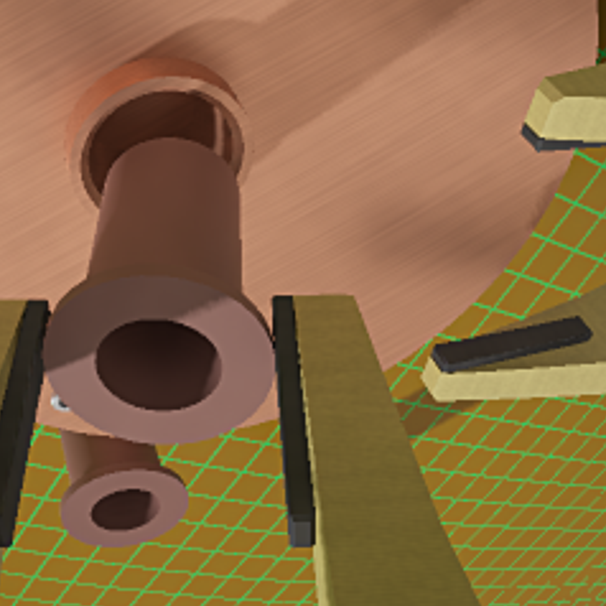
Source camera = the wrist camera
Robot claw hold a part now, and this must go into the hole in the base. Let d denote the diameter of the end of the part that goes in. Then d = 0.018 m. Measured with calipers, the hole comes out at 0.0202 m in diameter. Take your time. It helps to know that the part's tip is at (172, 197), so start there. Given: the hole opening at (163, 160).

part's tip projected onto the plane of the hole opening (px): (164, 177)

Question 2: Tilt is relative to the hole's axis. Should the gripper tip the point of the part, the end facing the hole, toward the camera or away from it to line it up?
Toward the camera

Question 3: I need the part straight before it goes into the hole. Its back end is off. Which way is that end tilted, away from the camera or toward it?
Toward the camera.
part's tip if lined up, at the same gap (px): (170, 179)

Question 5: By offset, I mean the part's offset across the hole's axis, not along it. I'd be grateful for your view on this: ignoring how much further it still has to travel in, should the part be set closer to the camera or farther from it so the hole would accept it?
closer
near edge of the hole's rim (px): (141, 100)

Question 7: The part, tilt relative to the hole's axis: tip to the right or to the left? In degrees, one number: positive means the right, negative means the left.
+13.9

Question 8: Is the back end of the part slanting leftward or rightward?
It slants leftward.
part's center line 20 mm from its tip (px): (164, 291)

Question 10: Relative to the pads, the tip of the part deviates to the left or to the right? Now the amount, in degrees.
0.0°
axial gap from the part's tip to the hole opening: 0.5 cm
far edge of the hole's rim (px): (184, 215)
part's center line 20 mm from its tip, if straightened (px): (210, 294)
